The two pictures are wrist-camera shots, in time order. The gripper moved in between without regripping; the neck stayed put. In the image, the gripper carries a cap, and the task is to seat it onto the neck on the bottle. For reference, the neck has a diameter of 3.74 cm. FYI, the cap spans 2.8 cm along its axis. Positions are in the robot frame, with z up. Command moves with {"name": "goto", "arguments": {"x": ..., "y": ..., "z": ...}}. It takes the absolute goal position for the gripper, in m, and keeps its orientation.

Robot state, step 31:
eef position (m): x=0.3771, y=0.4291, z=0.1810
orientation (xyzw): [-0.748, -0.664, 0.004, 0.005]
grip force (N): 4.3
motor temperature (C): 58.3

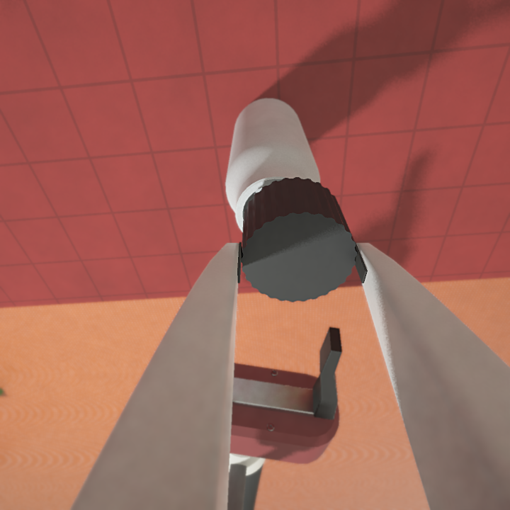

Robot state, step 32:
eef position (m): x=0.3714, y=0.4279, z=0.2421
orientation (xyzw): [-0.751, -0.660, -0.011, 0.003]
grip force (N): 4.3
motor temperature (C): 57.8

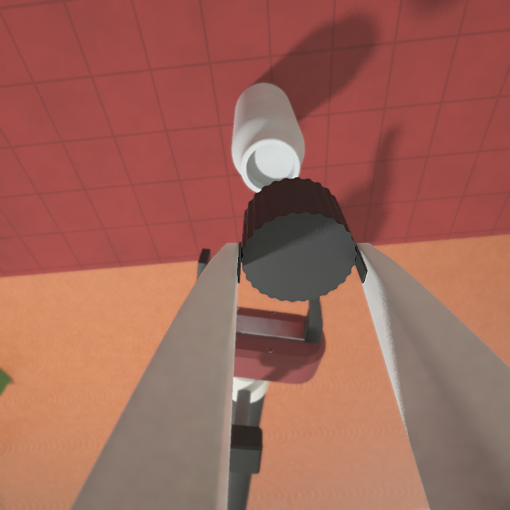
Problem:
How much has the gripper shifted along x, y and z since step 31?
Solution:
x=-0.0057, y=-0.0012, z=0.0611
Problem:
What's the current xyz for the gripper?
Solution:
x=0.3714, y=0.4279, z=0.2421
